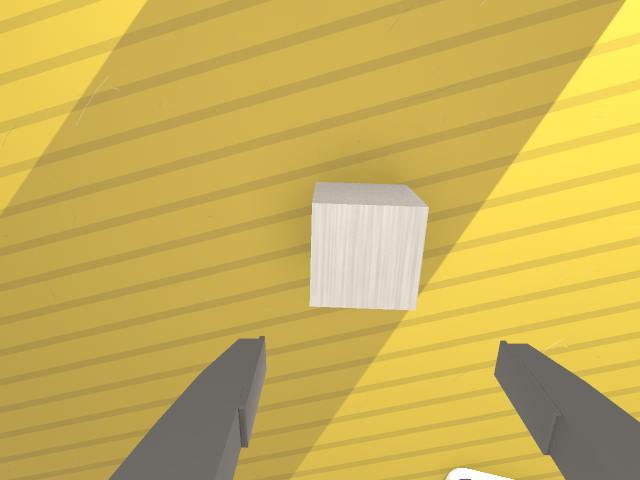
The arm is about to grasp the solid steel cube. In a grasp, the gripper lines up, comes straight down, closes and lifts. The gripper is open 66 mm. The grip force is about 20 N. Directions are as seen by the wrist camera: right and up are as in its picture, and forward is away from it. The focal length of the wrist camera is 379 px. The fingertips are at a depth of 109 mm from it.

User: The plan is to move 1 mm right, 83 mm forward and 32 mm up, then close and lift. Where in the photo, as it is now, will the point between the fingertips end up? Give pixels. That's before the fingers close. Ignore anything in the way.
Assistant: (356, 243)

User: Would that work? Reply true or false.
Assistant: true

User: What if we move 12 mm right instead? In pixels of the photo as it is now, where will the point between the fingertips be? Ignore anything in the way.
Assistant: (423, 356)

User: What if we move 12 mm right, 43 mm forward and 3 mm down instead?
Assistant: (393, 331)

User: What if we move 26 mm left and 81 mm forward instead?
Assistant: (302, 306)

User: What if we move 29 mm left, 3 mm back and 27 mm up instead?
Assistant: (276, 263)

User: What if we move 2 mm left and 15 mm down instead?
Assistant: (374, 408)

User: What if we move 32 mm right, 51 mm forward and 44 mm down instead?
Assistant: (438, 422)

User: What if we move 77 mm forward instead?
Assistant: (355, 307)

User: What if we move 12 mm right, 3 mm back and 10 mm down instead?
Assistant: (424, 392)
